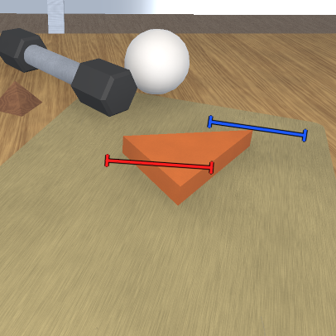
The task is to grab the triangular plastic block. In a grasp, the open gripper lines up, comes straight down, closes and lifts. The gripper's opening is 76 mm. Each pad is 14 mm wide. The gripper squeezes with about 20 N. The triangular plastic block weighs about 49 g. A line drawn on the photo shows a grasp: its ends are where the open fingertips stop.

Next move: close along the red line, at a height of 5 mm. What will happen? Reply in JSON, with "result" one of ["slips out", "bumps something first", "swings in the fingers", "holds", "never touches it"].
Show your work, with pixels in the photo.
Open fingertips: (107, 160) and (211, 167)
Way in: a finger hits the triangular plastic block at (216, 159).
Answer: {"result": "bumps something first"}
